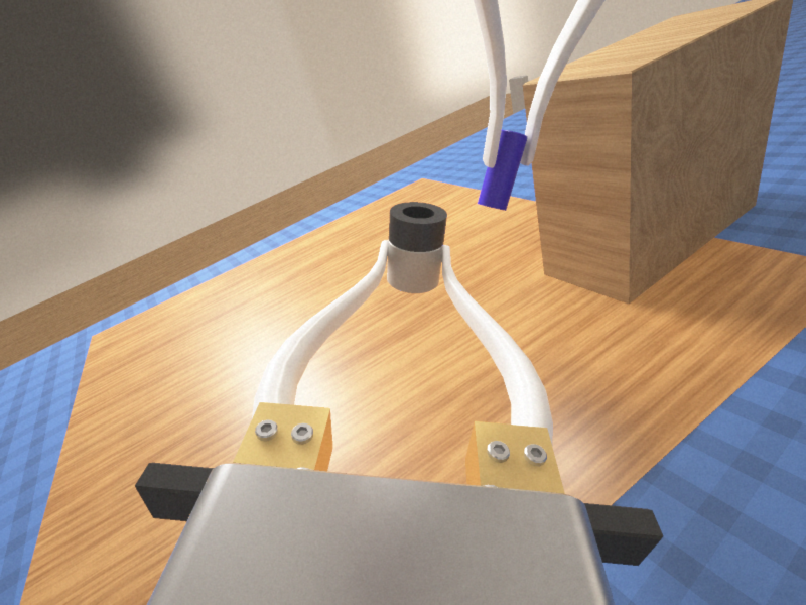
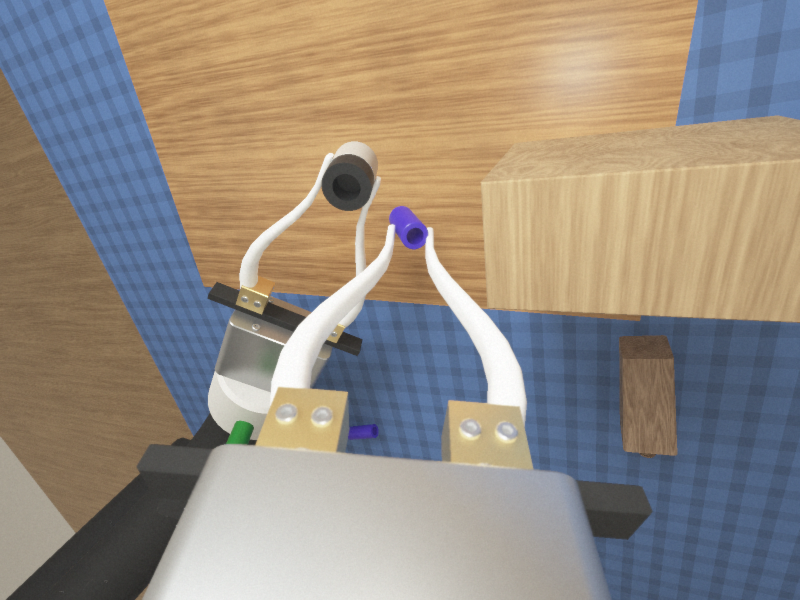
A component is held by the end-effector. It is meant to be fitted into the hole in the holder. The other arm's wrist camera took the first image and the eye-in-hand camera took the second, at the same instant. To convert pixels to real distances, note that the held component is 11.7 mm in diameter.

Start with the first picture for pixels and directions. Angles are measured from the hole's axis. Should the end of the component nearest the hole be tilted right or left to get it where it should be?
right

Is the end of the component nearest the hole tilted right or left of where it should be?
left
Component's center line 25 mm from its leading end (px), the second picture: (413, 234)
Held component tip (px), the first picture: (491, 207)
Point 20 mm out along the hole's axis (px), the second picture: (338, 206)
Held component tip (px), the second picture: (401, 218)

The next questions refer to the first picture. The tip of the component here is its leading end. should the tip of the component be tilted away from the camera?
yes

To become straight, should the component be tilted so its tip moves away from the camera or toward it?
It should be tilted so its tip moves away from the camera.
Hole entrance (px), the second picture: (346, 187)
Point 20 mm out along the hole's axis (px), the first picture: (422, 162)
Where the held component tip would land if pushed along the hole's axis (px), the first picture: (489, 217)
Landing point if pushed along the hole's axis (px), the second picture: (401, 214)
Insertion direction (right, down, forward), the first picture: [-0.05, 0.83, 0.56]
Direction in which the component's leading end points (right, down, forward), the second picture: [-0.19, -0.44, 0.88]
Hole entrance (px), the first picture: (418, 212)

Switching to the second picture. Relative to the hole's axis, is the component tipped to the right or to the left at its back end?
Right

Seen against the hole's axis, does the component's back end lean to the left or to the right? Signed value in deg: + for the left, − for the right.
-11
